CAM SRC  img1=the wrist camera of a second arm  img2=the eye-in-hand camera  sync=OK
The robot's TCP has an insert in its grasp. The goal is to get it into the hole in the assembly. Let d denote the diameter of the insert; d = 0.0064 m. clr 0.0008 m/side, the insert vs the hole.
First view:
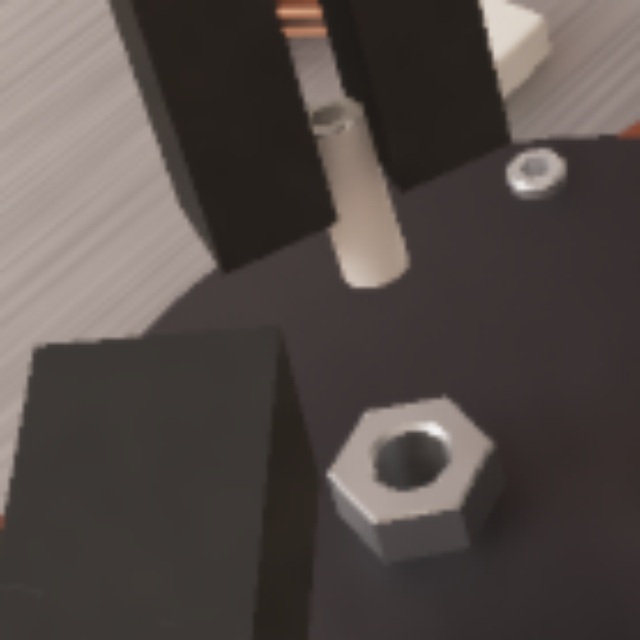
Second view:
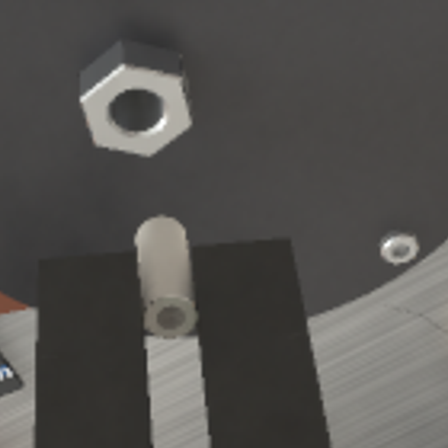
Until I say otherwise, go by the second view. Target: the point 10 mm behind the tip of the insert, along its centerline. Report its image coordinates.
[166, 281]
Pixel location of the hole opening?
[137, 113]
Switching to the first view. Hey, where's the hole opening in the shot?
[410, 456]
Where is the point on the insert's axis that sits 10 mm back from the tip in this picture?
[349, 182]
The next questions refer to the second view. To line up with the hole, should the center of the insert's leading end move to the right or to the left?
Left
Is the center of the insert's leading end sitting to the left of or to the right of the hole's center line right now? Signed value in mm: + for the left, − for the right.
-2
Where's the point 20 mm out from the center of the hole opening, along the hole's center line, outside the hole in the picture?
[143, 202]
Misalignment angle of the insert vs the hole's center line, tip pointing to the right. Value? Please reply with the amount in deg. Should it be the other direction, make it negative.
-1
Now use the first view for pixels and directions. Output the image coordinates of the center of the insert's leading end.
[376, 267]
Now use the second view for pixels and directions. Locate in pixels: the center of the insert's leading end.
[161, 237]
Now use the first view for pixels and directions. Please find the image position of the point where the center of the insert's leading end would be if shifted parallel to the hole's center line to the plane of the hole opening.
[427, 448]
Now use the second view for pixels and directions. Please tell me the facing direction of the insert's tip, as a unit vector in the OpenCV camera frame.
[-0.09, -0.54, 0.84]
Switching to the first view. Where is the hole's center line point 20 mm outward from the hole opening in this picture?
[372, 326]
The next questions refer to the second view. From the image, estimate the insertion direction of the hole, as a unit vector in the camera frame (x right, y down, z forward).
[-0.08, -0.70, 0.71]
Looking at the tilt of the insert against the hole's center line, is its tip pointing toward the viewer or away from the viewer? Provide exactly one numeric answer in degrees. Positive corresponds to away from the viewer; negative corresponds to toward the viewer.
11
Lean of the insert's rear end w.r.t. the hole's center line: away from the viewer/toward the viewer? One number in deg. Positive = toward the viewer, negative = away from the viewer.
11
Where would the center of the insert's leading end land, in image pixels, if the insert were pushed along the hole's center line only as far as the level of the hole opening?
[150, 112]
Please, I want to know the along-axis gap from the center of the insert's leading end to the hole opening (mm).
27
